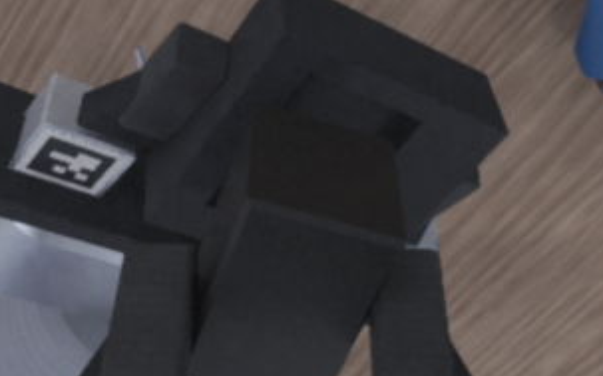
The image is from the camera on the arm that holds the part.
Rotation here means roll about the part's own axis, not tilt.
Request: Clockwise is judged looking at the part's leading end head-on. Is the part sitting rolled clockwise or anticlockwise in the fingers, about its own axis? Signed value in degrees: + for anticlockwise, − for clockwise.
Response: 17
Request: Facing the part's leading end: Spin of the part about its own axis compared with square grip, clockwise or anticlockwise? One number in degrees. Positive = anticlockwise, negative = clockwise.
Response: 17
